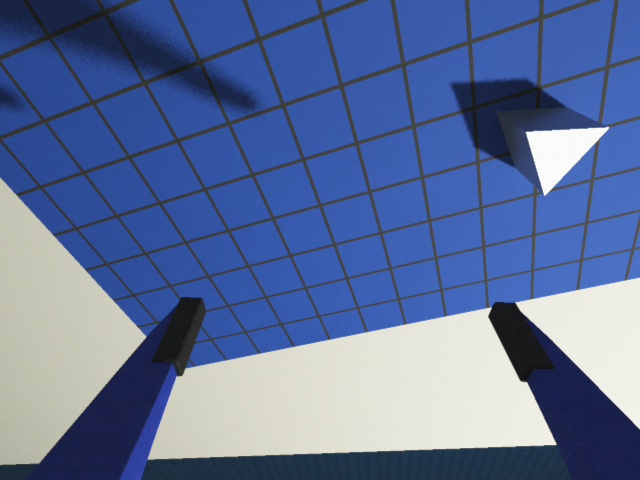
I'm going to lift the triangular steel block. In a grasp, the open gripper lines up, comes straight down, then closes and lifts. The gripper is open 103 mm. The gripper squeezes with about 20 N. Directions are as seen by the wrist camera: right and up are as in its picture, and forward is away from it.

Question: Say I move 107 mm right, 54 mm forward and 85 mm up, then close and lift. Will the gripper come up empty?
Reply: No

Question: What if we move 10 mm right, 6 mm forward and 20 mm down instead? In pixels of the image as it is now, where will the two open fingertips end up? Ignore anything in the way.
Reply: [237, 354] and [509, 358]

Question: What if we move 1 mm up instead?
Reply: [205, 302] and [489, 306]

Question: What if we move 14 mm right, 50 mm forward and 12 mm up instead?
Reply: [265, 262] and [469, 265]

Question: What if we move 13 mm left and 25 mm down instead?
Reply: [170, 374] and [455, 379]
